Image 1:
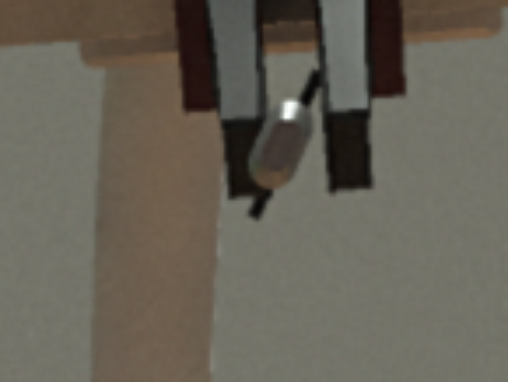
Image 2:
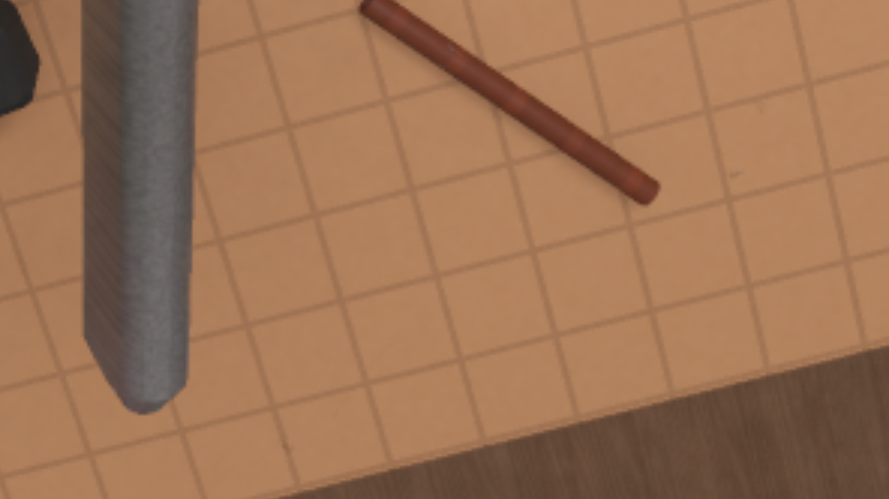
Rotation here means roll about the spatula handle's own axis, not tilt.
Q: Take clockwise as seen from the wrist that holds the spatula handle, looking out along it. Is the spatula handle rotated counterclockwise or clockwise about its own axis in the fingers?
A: counterclockwise
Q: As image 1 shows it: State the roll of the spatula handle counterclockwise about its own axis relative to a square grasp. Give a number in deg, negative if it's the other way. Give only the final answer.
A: -28
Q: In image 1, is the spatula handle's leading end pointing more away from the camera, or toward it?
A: toward
